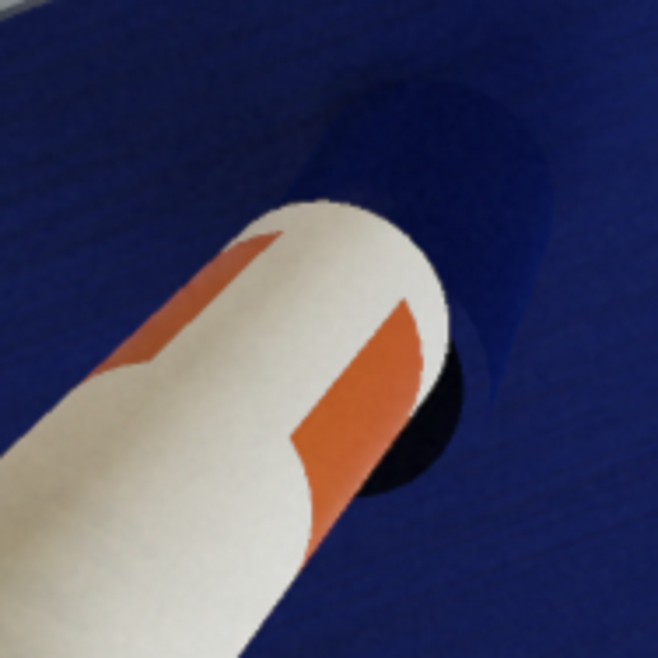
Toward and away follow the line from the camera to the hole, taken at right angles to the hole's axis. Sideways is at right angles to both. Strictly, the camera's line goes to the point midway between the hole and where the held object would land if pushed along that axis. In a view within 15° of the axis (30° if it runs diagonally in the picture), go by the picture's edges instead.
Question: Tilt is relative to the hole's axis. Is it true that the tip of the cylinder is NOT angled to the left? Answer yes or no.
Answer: yes

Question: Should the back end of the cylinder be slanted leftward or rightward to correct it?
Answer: It should be slanted rightward.

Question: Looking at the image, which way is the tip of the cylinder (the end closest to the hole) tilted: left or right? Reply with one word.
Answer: right

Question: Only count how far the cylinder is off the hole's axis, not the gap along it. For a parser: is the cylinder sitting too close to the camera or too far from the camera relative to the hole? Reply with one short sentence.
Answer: It is too close to the camera.

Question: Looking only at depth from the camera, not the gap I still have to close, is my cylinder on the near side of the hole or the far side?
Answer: It's on the near side.

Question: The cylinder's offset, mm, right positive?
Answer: -2.6 mm

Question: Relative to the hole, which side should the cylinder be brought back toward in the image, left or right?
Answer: Right

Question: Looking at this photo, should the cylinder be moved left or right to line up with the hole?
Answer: It should be moved right.
